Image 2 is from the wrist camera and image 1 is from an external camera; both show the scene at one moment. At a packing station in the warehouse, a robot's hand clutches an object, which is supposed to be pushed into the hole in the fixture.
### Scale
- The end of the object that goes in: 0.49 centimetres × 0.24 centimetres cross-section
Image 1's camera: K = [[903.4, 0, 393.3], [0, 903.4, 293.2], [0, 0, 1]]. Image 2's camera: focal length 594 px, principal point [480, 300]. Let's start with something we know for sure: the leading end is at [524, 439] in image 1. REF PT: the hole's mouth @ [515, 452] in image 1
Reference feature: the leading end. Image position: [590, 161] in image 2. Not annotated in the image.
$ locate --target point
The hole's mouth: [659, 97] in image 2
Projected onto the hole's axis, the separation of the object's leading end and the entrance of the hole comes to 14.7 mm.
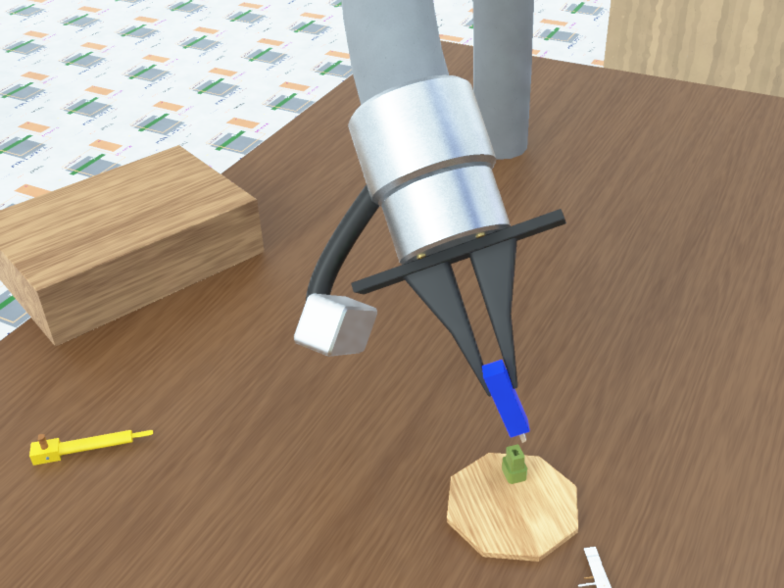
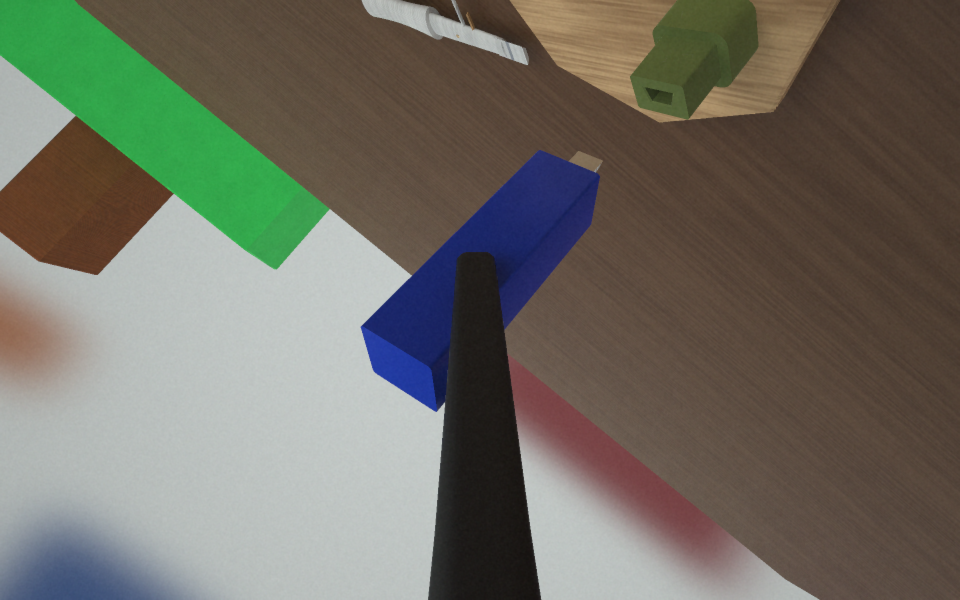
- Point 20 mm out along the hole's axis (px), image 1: [517, 427]
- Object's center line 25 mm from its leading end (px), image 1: [509, 406]
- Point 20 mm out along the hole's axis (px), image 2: [591, 183]
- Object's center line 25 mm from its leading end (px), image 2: [513, 245]
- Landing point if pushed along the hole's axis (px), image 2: [637, 101]
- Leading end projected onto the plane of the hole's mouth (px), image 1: [522, 457]

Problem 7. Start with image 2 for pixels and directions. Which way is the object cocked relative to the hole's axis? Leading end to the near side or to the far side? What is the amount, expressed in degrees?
21.7 degrees to the far side

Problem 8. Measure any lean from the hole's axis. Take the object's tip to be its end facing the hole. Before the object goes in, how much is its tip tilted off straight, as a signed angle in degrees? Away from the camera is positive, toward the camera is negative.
+21.7°

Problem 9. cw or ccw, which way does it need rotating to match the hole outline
ccw

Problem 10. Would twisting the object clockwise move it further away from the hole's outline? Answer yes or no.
Yes

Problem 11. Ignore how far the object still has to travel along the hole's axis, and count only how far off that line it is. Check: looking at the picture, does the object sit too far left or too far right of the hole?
Too far left

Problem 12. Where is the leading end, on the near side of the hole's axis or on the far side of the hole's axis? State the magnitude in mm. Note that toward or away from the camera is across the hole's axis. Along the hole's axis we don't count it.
5 mm to the far side

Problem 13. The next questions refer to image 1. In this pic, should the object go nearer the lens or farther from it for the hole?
Farther

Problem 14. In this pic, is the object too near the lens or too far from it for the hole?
Too near
